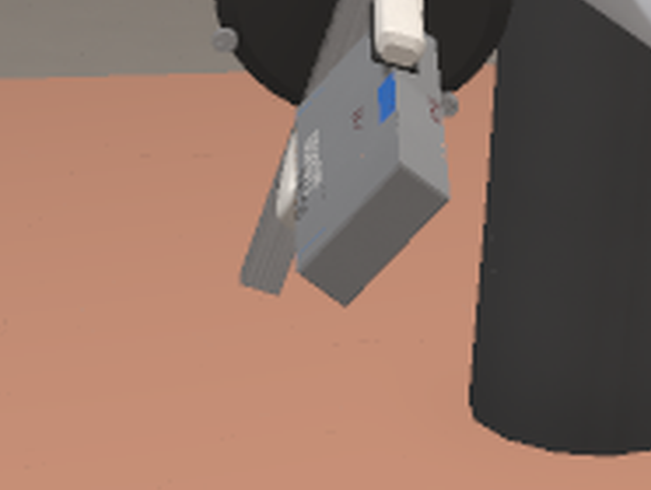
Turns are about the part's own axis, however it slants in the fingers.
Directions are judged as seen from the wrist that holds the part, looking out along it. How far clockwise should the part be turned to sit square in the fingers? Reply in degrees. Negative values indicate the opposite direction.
21

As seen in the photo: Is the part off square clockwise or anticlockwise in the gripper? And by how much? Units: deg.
Clockwise, 21°

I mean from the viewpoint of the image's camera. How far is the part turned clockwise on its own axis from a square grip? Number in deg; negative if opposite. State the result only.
21
